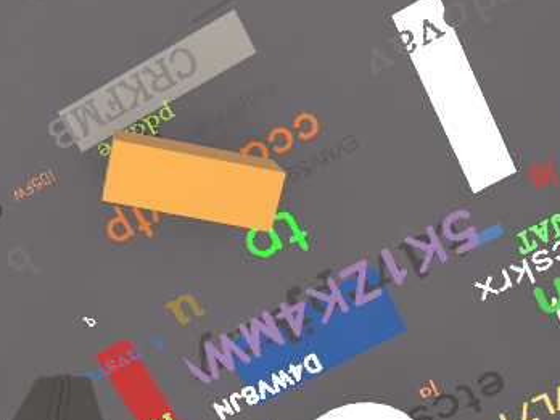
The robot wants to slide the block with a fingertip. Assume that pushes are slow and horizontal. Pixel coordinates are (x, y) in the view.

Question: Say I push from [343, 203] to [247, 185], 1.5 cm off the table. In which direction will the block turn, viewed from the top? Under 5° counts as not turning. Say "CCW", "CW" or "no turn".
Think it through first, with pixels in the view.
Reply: In the view, it goes mostly left.
The center of mass is at [190, 179].
The push's line passes through the center of mass.
Pushing left, through the center of mass, slides it with almost no turn.
Answer: no turn
